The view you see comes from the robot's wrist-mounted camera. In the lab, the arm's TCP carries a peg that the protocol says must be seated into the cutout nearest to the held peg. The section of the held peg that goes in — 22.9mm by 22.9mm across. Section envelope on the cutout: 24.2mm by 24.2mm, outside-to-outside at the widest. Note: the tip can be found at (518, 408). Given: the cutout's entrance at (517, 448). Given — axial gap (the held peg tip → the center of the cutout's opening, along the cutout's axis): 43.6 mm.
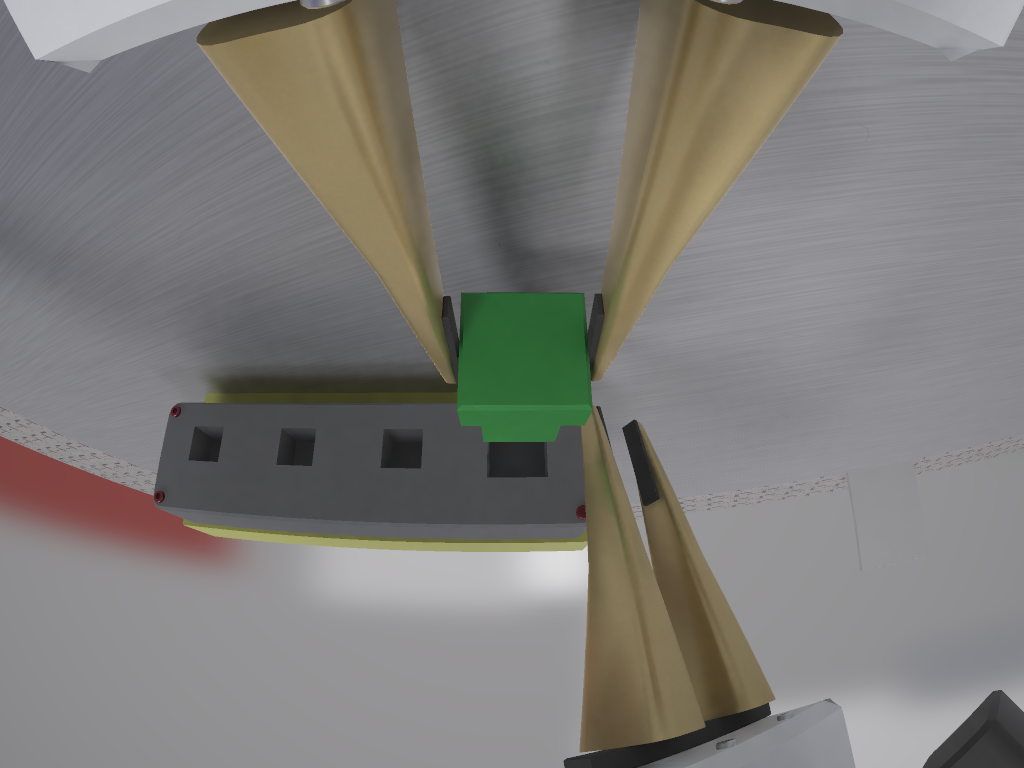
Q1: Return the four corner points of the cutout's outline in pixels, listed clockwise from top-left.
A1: (487, 420), (546, 420), (547, 476), (487, 477)

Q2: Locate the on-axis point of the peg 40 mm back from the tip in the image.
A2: (523, 359)

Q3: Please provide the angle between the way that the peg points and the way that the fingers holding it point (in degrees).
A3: 7 degrees

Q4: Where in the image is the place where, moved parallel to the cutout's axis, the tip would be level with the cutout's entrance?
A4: (518, 448)

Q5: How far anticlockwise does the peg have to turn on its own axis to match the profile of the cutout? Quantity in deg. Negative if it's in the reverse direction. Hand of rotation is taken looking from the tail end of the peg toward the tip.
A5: 0

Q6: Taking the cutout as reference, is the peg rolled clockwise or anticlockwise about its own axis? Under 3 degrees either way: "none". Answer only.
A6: none

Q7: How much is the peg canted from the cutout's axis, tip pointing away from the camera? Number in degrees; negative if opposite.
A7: +4

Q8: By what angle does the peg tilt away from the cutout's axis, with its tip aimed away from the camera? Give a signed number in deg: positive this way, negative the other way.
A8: +4

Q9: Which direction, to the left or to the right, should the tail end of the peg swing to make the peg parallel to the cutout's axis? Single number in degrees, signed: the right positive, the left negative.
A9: -1

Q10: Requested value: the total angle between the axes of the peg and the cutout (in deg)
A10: 4 degrees
